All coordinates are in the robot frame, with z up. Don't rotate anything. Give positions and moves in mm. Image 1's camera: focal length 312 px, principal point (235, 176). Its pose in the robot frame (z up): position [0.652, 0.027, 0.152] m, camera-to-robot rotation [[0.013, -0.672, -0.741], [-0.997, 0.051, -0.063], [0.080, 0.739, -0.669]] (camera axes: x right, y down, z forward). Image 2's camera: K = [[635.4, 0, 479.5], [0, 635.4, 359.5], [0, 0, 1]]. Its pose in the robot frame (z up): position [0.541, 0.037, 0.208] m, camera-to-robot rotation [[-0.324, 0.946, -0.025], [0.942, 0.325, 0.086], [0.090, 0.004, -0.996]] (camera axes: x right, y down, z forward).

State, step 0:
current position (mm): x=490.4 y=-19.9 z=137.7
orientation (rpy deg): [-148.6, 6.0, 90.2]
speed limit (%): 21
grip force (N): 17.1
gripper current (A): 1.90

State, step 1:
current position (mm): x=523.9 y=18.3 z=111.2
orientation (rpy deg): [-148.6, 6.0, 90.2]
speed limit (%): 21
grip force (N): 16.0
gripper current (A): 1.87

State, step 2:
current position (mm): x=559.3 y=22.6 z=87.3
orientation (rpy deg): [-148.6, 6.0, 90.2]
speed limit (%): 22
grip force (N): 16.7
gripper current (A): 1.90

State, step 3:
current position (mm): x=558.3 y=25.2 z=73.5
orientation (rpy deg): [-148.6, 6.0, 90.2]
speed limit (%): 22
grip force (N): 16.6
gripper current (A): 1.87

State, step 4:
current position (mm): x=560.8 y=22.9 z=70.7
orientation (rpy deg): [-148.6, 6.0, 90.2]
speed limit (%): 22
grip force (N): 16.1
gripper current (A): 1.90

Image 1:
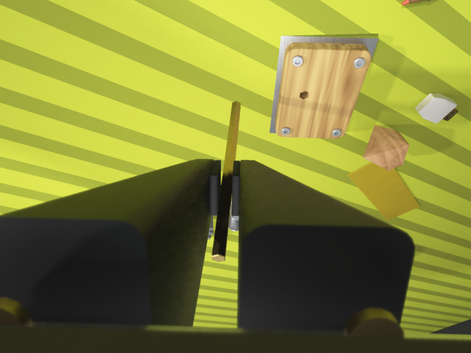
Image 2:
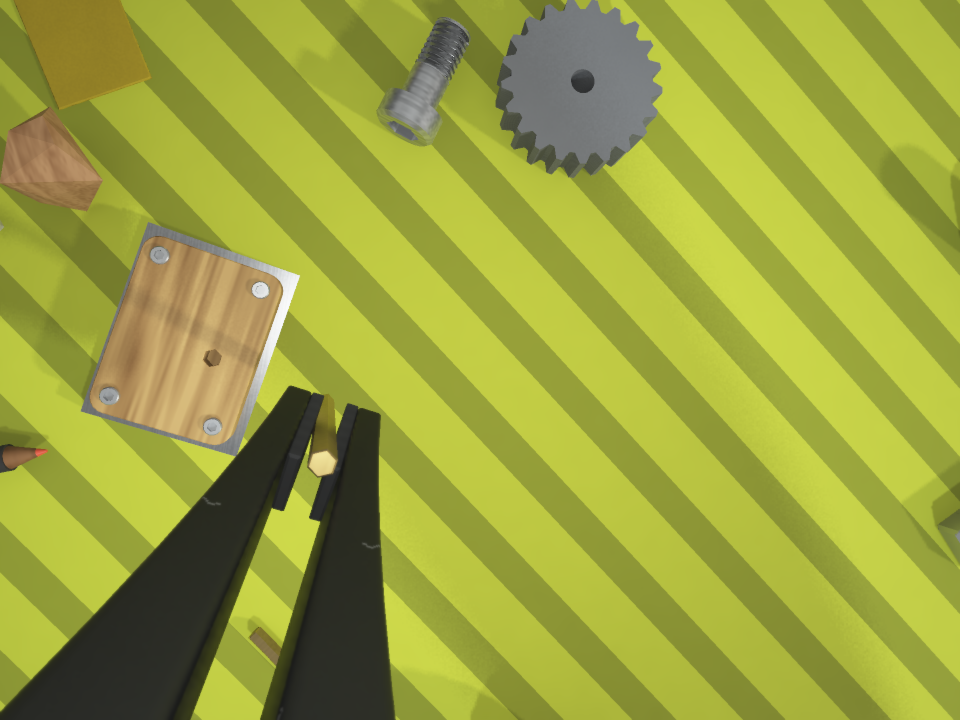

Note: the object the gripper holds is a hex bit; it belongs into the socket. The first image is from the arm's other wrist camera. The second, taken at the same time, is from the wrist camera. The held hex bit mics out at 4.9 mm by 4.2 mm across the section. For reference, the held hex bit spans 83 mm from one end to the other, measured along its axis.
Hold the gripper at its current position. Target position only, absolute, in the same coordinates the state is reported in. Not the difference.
x=560.8 y=22.9 z=70.7
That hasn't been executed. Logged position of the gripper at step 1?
x=523.9 y=18.3 z=111.2
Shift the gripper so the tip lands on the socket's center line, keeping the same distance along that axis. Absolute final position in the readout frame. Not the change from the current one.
x=559.9 y=-11.8 z=74.7
